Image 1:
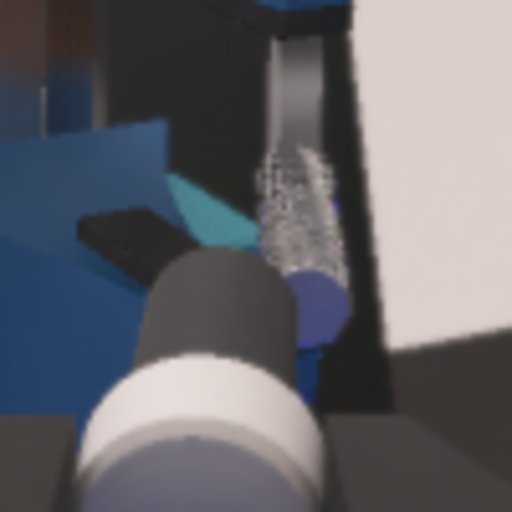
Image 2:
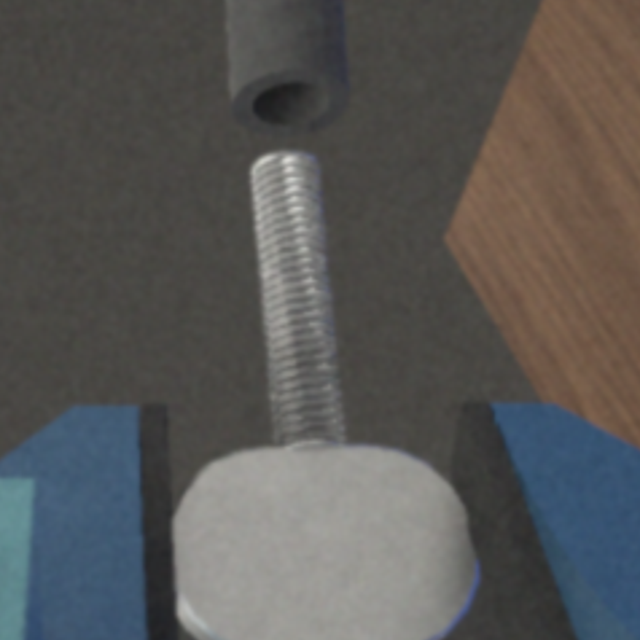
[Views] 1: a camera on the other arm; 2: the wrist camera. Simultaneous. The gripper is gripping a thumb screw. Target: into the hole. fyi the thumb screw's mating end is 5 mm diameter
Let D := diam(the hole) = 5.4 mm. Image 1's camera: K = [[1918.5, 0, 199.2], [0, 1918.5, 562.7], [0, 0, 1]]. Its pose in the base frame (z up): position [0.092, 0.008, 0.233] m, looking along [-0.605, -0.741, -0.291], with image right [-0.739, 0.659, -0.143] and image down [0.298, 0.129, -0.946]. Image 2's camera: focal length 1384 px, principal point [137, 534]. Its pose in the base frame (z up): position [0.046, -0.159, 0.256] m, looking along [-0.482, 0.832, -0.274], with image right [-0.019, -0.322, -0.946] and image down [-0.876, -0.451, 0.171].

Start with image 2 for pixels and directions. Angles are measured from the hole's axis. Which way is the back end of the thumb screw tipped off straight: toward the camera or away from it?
The back end is tipped toward the camera.
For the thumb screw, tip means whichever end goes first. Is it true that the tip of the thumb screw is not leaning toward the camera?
Yes
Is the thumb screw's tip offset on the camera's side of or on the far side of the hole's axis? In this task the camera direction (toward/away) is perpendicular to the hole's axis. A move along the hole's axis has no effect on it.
Far side
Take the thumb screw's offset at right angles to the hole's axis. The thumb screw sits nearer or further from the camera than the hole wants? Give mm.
Further, 4 mm.
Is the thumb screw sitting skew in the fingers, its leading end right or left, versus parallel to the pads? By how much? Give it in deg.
Left, 2 degrees
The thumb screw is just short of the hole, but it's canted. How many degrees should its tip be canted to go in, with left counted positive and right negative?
-2°
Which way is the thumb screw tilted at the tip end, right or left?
Left
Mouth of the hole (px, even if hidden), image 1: [221, 319]
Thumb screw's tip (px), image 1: [306, 308]
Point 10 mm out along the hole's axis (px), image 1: [230, 250]
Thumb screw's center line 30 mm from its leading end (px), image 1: [292, 145]
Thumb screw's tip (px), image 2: [285, 168]
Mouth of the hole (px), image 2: [290, 104]
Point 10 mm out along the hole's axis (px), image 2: [298, 234]
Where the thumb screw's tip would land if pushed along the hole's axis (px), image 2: [283, 139]
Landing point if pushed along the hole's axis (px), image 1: [306, 325]
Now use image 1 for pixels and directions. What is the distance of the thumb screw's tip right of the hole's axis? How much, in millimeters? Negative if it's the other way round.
+5
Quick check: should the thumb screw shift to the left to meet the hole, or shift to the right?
It should shift to the left.
